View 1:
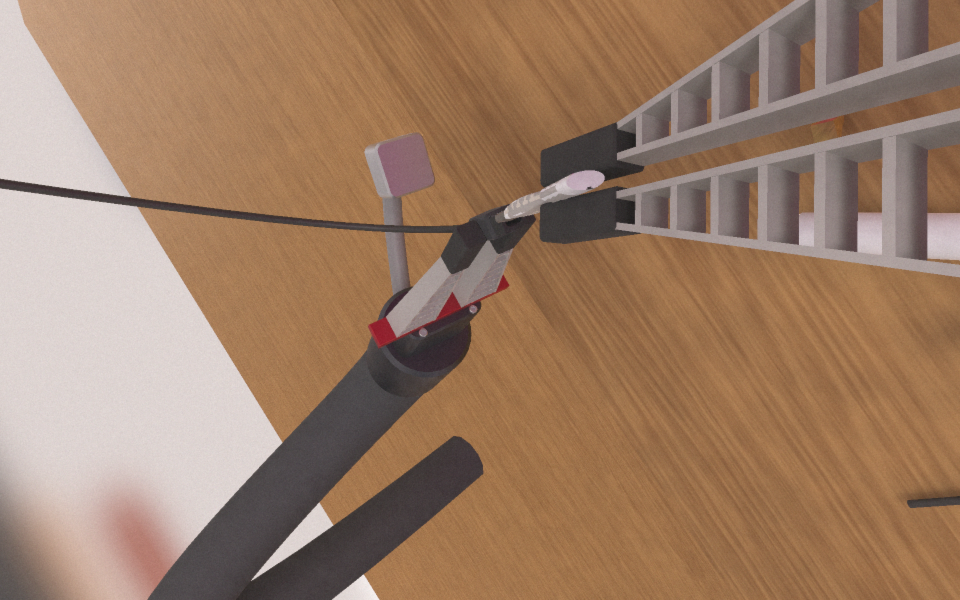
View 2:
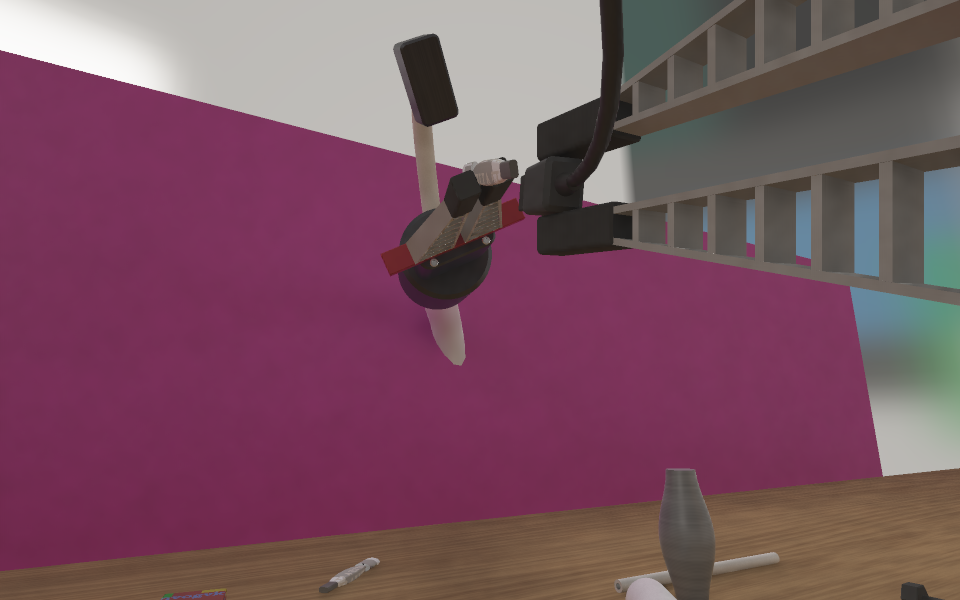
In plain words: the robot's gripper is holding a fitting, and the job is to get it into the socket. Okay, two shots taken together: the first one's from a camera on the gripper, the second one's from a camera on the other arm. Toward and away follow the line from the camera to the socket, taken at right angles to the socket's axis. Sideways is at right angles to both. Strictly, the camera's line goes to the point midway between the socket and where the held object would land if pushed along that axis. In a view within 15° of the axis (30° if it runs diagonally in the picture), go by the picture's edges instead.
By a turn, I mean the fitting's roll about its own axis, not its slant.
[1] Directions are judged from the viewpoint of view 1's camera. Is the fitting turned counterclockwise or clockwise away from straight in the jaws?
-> counterclockwise
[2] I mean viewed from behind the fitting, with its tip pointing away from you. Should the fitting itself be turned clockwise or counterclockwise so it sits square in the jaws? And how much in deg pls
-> clockwise, 12.3 deg
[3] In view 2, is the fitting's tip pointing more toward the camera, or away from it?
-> toward
